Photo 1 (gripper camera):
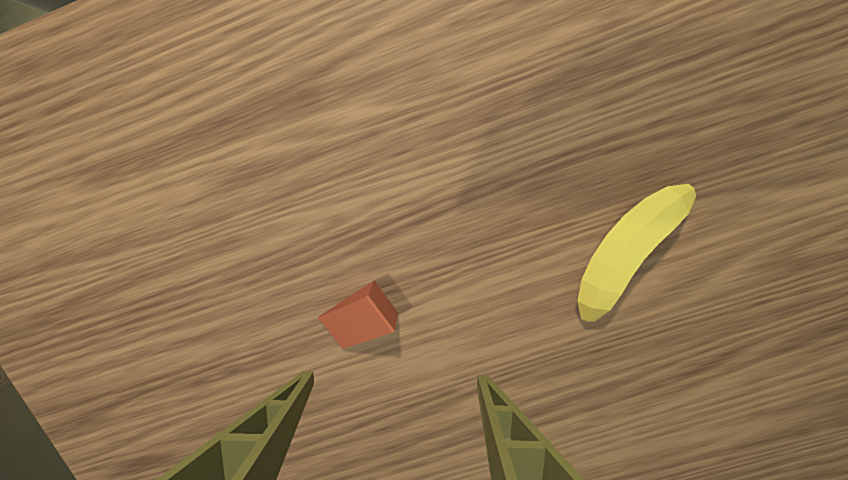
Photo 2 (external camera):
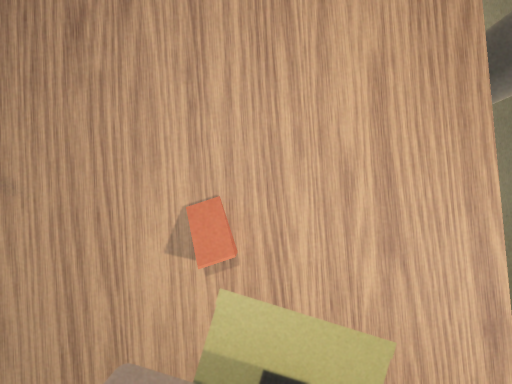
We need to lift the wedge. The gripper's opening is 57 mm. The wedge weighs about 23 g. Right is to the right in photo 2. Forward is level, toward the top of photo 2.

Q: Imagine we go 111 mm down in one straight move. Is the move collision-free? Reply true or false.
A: true
